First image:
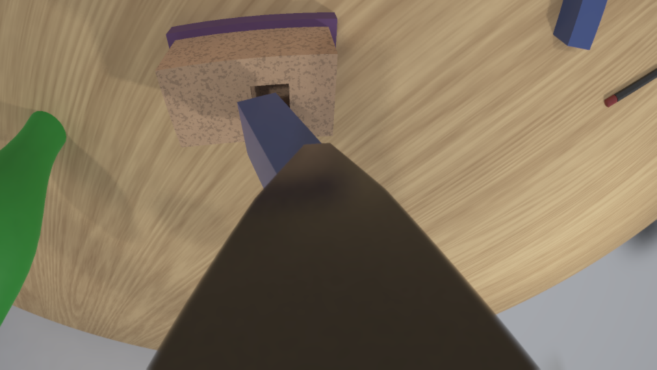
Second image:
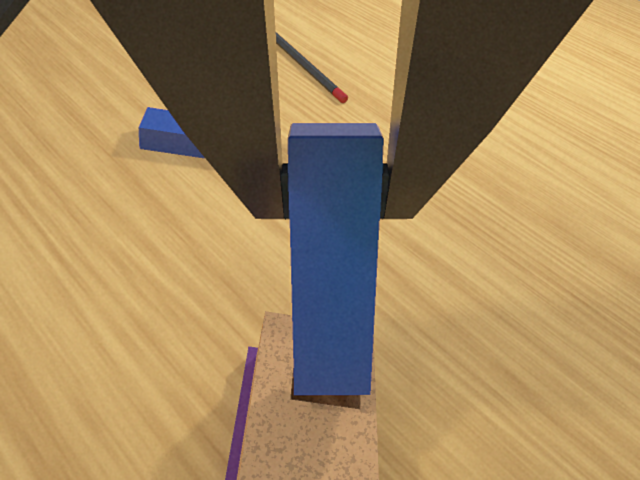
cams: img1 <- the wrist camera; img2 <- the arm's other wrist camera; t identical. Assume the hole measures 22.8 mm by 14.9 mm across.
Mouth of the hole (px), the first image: [271, 108]
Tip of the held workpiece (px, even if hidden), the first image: [260, 123]
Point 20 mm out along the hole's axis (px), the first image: [270, 141]
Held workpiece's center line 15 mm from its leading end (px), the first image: [271, 141]
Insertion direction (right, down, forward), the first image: [-0.12, -0.76, 0.64]
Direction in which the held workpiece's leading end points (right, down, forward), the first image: [-0.43, -0.56, 0.71]
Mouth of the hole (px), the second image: [326, 383]
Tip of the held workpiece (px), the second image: [331, 379]
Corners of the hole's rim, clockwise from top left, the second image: [294, 359], [360, 369], [360, 409], [290, 399]
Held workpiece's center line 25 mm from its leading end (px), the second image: [332, 311]
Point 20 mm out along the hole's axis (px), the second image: [339, 349]
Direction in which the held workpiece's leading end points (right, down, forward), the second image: [0.00, 0.91, 0.42]
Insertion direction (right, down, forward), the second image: [-0.19, 0.71, 0.68]
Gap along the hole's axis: 9.5 mm
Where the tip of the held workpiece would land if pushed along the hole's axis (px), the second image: [325, 395]
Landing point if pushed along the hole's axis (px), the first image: [261, 109]

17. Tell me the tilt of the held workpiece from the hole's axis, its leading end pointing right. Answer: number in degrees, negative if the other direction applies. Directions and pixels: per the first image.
-16.5

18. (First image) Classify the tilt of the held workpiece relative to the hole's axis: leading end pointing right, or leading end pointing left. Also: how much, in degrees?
16.5° left

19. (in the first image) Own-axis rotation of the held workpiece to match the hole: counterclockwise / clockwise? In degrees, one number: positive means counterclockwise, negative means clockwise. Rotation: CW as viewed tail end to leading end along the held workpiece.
-0.9

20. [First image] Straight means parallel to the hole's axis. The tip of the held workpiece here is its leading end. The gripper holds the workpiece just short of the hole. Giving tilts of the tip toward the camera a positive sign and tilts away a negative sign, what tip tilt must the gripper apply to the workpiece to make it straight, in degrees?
+14.3°

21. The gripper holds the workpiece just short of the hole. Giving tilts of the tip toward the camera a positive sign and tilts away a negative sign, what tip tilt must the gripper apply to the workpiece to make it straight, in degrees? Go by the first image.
+14.3°

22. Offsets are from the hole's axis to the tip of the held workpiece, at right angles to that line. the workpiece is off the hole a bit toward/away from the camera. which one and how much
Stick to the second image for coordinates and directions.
toward, 4.0 mm
